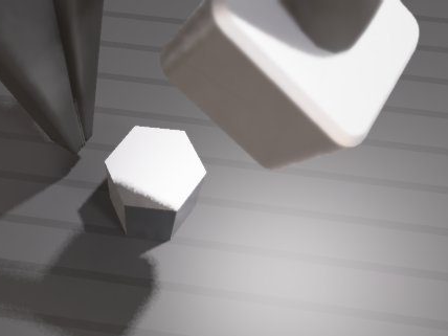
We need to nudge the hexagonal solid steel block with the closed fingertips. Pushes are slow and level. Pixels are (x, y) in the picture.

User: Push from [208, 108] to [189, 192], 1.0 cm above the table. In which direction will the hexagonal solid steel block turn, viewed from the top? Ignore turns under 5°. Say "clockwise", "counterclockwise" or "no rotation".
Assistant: clockwise
